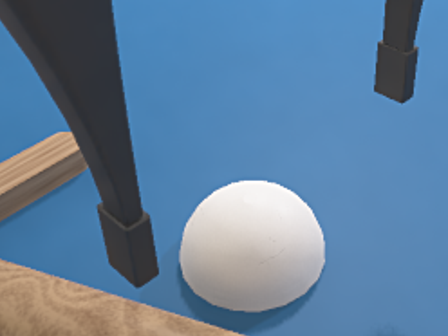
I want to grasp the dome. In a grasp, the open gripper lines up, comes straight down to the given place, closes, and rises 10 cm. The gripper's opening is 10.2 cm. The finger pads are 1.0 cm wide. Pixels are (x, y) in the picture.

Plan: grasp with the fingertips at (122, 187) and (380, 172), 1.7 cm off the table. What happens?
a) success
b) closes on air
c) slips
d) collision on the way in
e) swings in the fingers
c
